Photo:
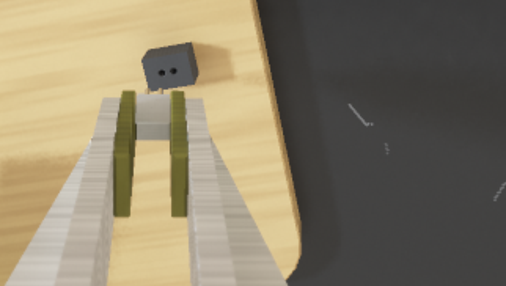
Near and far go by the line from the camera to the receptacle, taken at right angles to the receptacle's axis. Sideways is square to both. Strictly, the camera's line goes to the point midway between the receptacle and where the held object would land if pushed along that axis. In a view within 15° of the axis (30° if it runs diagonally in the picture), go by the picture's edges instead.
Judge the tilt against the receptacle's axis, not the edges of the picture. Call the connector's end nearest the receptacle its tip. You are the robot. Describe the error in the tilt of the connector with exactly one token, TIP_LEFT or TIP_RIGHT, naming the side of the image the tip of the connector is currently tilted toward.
TIP_LEFT

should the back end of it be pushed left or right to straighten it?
left

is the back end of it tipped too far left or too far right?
right

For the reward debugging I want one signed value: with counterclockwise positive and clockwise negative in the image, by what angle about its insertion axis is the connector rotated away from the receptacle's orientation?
-14.0°

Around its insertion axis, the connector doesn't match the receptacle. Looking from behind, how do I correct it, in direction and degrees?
Counter-clockwise by 14.0°

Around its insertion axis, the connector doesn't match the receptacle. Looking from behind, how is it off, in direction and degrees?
Clockwise by 14.0°

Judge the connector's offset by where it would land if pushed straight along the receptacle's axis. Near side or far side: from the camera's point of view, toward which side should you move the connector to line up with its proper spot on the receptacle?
Near side

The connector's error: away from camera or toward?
Away from the camera.

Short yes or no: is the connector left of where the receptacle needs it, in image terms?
Yes
